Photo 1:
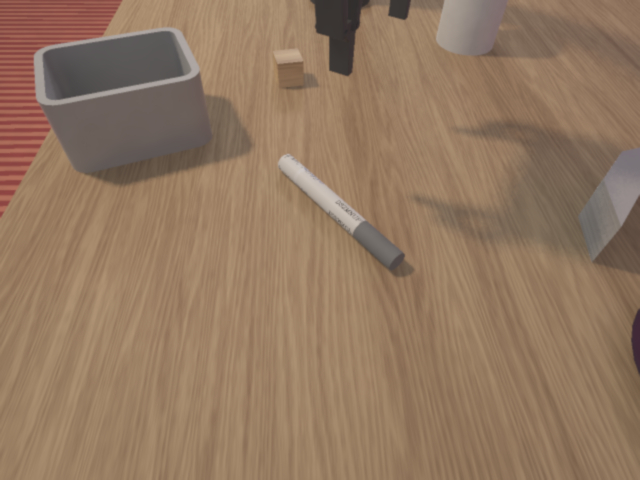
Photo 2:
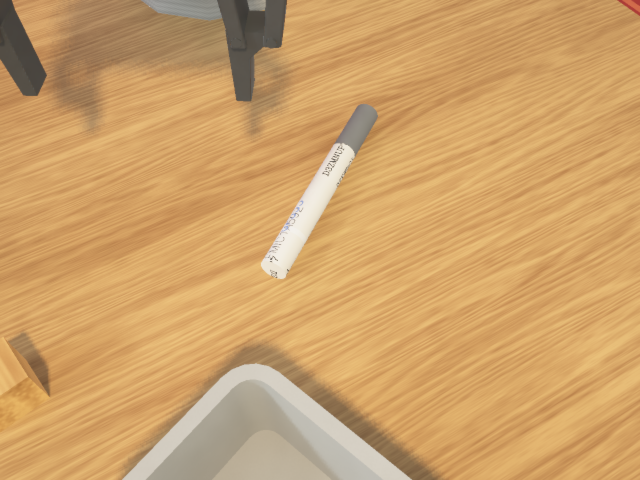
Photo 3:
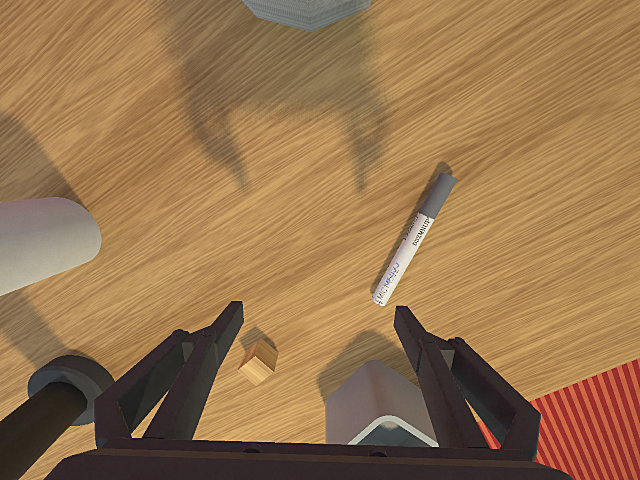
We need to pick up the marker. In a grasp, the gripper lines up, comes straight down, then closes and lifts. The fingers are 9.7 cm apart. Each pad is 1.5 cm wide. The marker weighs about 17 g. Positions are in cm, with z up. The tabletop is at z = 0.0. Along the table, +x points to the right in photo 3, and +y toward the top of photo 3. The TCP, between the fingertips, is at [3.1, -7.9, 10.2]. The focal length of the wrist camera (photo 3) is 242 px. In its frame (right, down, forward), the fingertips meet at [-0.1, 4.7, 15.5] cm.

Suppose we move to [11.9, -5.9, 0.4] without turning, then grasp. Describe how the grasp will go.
It's held firmly, and lifts cleanly.

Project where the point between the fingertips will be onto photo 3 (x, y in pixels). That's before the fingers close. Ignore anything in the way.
[407, 241]

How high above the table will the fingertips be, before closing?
0.4 cm
